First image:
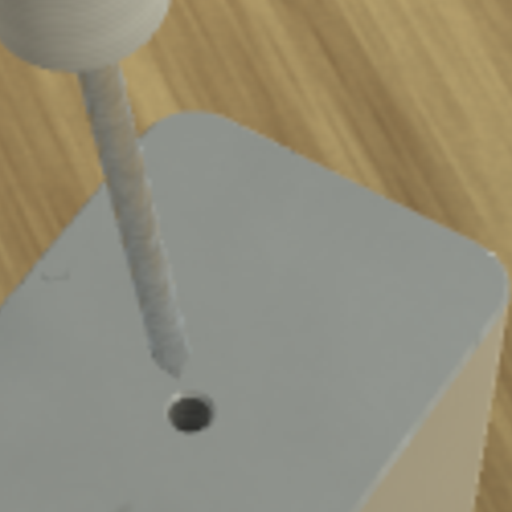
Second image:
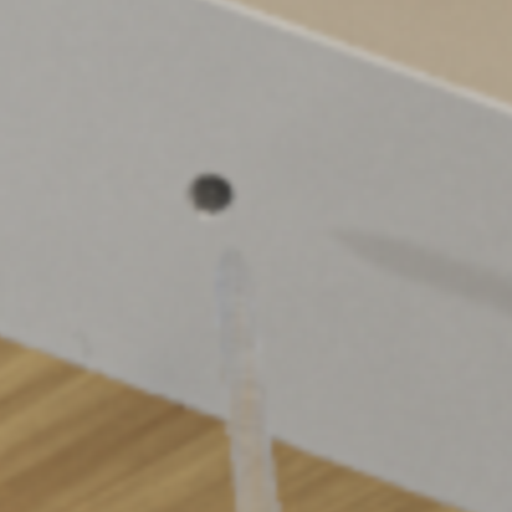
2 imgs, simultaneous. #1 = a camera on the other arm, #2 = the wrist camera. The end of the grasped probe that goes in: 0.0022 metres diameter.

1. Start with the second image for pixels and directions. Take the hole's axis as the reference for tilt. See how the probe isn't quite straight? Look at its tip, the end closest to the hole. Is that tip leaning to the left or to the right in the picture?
Left
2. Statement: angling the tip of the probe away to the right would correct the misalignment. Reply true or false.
true
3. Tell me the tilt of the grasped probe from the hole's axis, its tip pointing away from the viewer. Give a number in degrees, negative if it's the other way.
-3
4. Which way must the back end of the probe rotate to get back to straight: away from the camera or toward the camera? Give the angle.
Toward the camera, 3°
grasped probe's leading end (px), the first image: (177, 376)
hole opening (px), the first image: (189, 411)
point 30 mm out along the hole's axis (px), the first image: (198, 95)
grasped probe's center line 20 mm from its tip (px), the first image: (134, 210)
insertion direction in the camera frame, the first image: [0.02, 0.56, 0.83]
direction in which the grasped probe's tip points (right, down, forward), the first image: [0.15, 0.44, 0.89]
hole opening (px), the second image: (210, 196)
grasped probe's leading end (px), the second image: (229, 247)
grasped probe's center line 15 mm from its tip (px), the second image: (244, 382)
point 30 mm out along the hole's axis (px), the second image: (143, 423)
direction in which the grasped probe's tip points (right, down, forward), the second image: [0.02, -0.52, 0.85]
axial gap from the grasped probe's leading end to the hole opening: 6.3 mm
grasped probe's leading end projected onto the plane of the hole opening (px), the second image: (241, 204)
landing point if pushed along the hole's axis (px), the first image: (175, 435)
